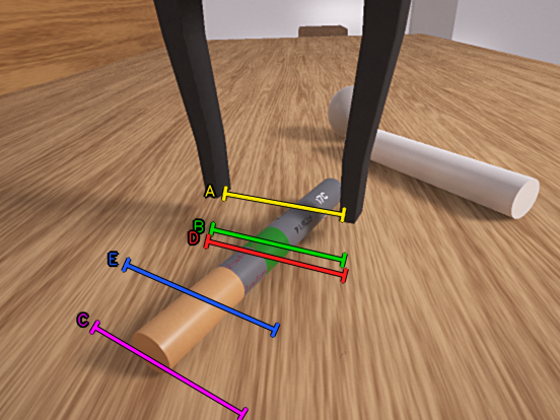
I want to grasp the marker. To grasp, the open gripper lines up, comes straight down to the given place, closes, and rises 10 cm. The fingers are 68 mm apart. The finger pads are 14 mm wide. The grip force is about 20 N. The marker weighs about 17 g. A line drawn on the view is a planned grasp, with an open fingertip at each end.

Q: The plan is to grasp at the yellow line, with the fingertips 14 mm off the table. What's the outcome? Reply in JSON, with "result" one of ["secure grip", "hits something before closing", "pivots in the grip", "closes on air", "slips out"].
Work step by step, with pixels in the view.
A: Open fingertips: (224, 193) and (343, 214)
Way in: clear.
The fingers overlap it by 2 mm from their tips.
They meet a corner or a slope.
That's too steep for friction to hold.
Answer: {"result": "slips out"}
